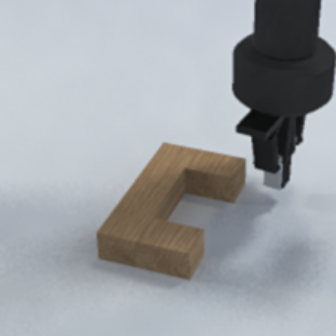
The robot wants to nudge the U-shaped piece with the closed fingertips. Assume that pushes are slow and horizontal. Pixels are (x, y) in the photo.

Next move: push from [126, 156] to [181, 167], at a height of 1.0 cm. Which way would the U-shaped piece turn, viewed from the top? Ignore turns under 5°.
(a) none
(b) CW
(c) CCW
b

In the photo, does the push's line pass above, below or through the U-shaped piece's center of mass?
Above it

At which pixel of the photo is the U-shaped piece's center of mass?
[167, 204]
